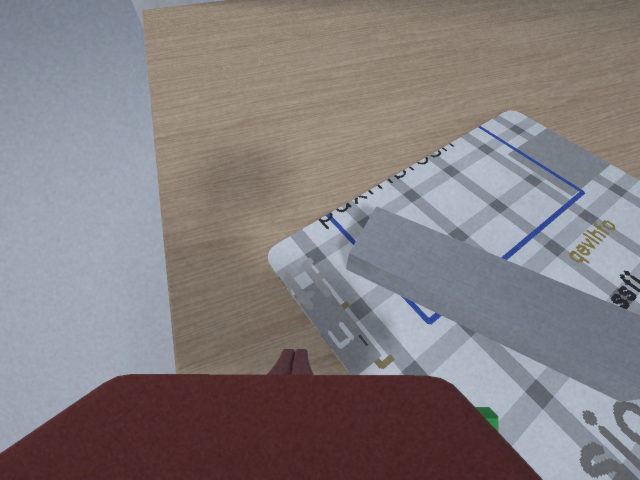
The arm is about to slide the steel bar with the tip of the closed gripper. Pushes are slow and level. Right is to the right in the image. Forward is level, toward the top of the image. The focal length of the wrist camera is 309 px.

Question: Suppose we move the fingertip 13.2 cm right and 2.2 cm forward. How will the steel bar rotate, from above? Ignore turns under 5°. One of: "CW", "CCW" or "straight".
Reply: CCW

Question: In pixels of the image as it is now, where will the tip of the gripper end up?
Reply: [542, 316]

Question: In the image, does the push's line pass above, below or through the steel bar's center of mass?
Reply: Below it

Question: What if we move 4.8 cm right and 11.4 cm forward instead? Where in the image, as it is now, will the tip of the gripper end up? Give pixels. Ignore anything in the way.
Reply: [370, 187]

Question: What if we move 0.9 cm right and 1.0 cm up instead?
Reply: [313, 353]
